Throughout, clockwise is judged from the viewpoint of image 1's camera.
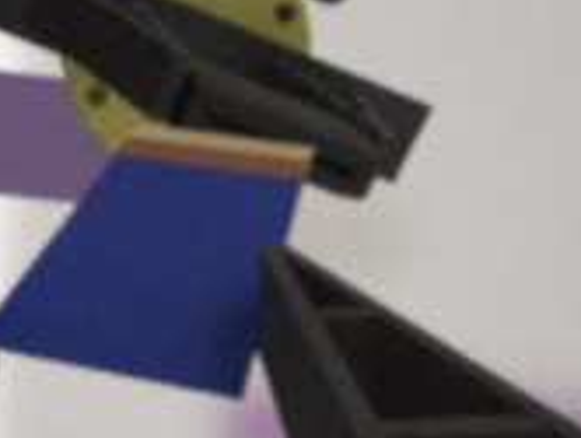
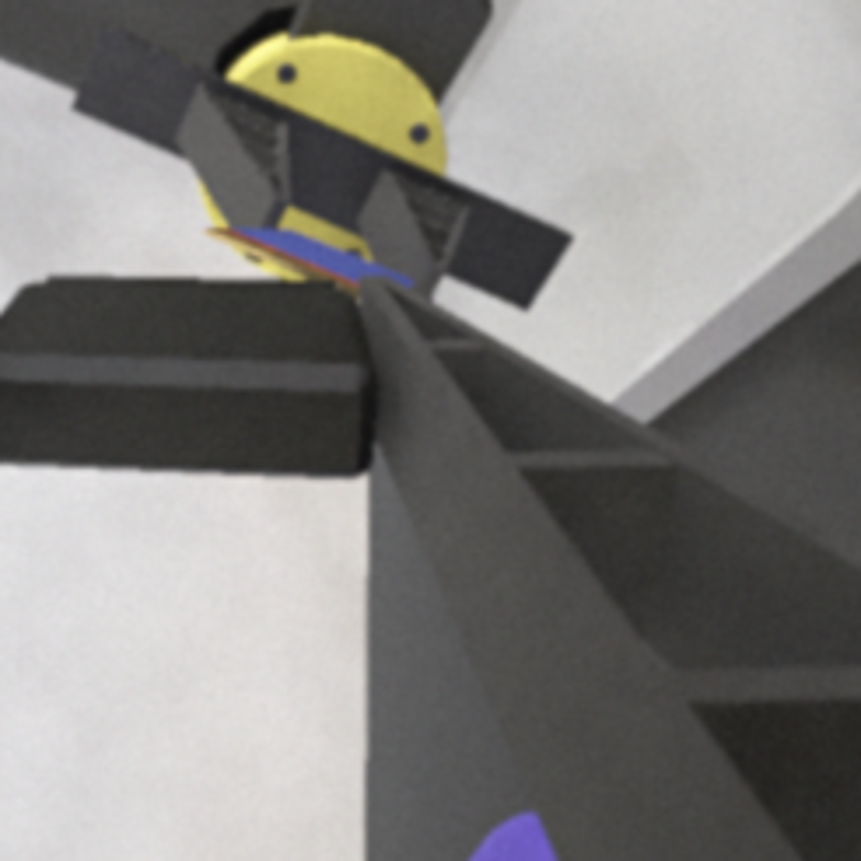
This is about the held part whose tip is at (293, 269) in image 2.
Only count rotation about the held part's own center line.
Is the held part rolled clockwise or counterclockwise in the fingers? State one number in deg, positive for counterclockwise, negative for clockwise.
-3.0
